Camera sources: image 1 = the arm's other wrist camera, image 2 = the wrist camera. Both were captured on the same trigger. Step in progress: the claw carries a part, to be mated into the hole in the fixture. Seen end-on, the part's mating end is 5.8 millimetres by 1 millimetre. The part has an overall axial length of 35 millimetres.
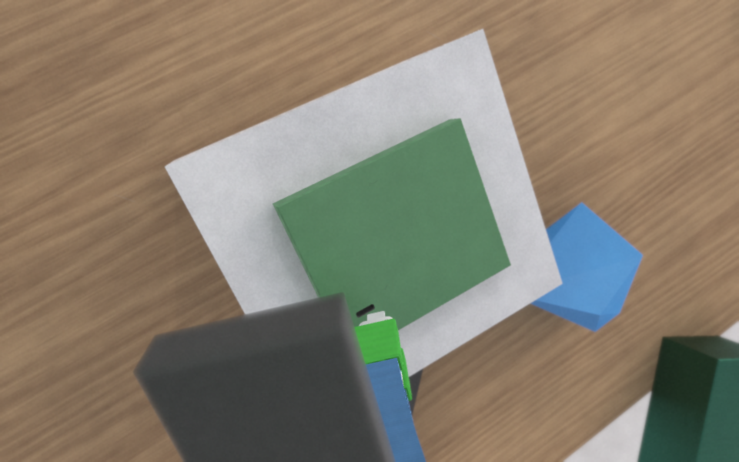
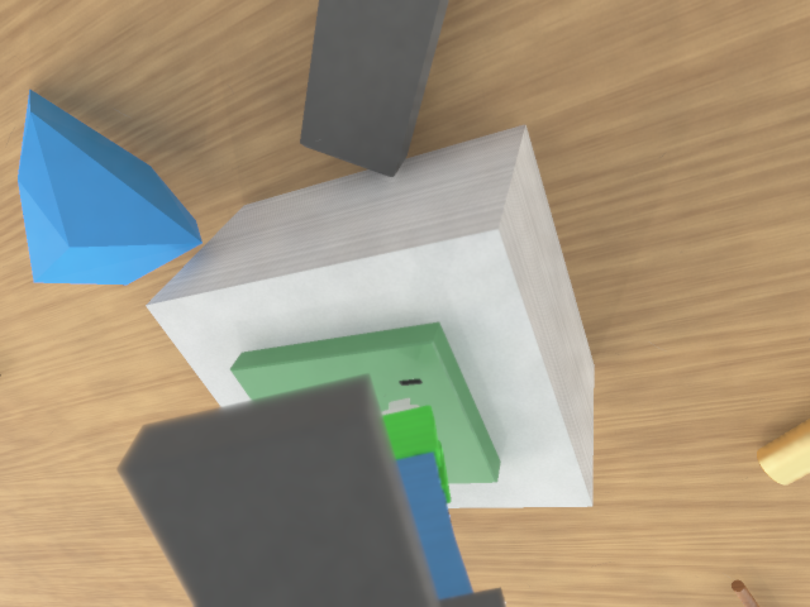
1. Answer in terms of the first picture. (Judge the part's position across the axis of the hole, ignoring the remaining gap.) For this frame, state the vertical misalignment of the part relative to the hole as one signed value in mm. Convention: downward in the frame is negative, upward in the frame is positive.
+1.0 mm

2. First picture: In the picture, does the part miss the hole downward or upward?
It misses upward in the picture.

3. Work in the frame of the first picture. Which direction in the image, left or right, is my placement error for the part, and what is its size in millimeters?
Right, 1.3 mm

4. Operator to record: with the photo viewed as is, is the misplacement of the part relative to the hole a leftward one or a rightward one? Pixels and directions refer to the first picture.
Rightward

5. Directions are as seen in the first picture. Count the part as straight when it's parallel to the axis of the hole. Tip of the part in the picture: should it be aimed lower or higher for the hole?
lower

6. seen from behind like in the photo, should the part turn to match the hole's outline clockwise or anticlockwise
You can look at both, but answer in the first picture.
anticlockwise

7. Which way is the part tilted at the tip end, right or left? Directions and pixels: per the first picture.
Right

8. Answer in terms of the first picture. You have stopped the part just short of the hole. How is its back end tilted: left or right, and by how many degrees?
Left, 16°
